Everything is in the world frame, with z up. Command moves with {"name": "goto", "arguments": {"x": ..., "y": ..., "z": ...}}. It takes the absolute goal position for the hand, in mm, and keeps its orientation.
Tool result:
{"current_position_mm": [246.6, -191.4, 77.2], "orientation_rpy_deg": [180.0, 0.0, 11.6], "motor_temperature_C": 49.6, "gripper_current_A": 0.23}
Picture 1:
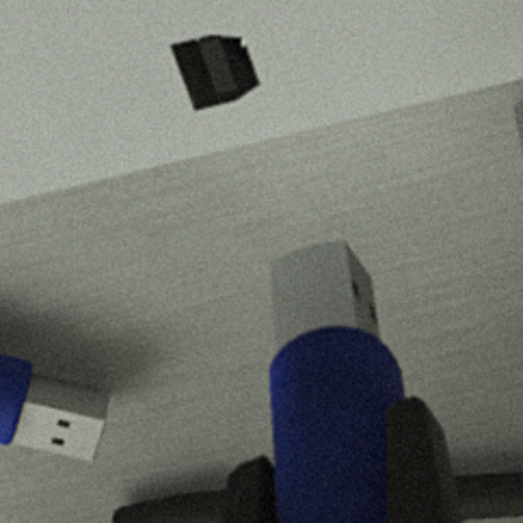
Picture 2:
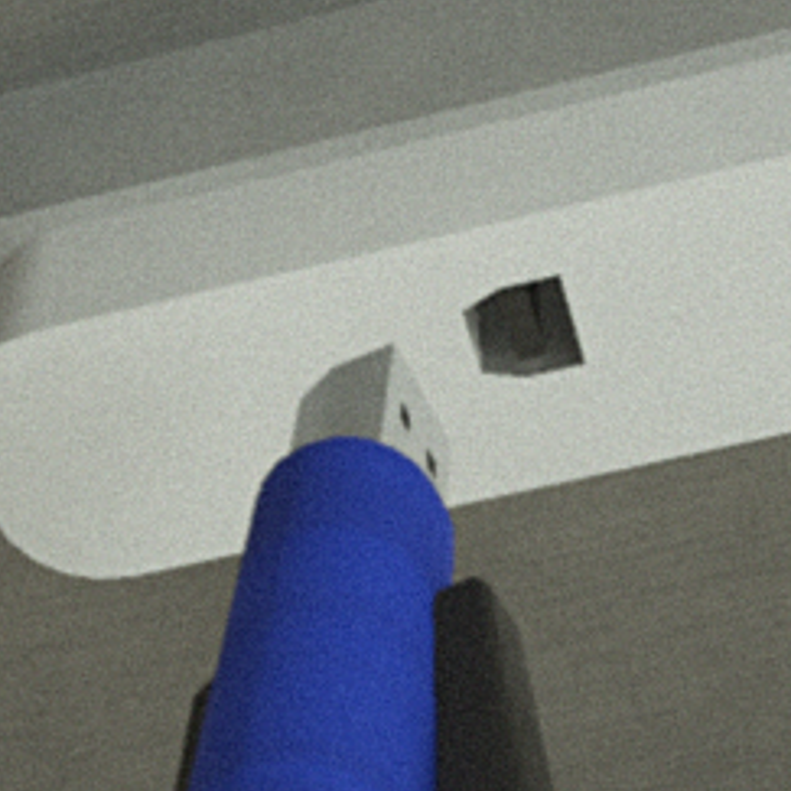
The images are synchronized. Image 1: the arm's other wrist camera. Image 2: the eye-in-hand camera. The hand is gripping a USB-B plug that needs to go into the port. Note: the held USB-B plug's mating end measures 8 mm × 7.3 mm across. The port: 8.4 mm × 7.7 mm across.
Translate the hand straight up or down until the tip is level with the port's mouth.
{"name": "goto", "arguments": {"x": 246.6, "y": -191.4, "z": 55.8}}

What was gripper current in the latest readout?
0.23 A
